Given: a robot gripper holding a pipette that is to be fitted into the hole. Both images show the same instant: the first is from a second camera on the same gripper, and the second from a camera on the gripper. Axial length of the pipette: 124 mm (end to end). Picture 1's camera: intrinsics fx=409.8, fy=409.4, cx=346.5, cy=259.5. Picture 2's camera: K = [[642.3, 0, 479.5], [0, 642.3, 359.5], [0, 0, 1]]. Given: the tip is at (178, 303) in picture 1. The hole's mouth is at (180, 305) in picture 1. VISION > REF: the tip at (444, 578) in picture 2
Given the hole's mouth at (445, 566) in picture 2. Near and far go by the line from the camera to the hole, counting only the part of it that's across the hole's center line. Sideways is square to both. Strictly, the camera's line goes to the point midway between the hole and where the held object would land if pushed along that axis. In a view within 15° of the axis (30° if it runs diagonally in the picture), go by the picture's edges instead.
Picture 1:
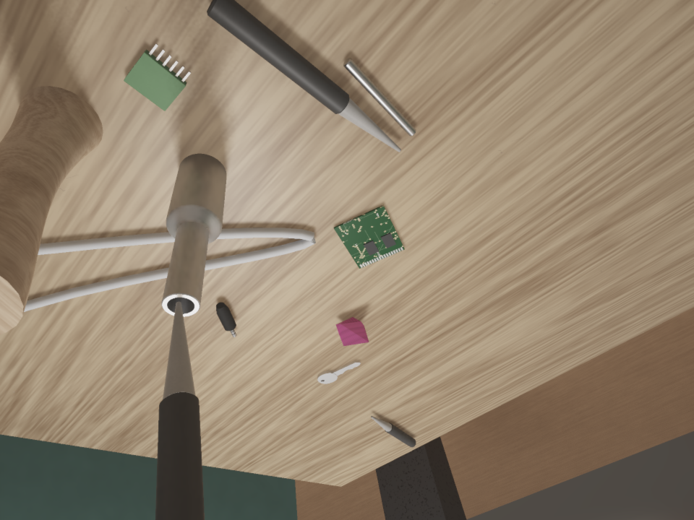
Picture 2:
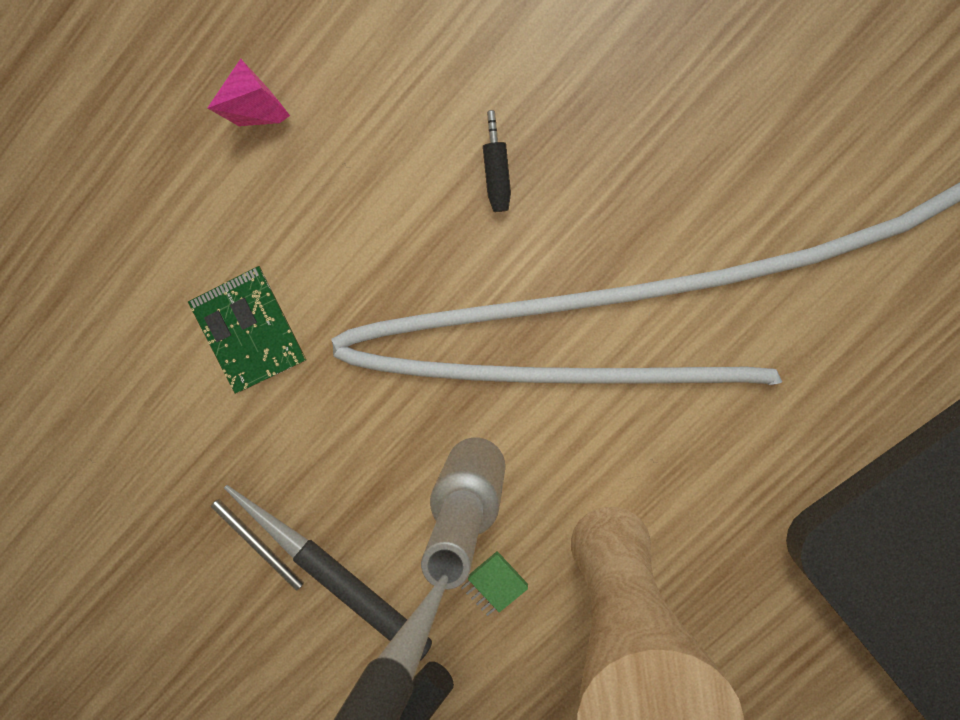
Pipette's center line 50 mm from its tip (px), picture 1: (179, 411)
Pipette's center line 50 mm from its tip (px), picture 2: (384, 689)
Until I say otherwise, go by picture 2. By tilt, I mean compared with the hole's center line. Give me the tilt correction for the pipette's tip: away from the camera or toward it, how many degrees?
Away from the camera, 5.3°
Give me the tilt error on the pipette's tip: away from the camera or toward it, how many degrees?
Toward the camera, 5.3°
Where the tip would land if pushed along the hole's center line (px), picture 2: (445, 576)
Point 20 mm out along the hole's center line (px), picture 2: (435, 599)
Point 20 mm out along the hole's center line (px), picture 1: (174, 345)
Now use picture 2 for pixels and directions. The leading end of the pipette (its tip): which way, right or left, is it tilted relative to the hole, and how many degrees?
Right, 7.1°
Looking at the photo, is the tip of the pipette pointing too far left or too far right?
It's pointing too far right.
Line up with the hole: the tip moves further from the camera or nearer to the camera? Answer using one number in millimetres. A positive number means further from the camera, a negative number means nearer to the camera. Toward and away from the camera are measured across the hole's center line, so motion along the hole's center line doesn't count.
-3
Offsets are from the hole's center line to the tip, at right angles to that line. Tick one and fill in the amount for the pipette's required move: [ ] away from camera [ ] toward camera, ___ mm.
Toward camera, 3 mm
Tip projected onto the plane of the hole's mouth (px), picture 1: (179, 300)
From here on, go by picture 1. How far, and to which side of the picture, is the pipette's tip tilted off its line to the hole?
6.8° to the left
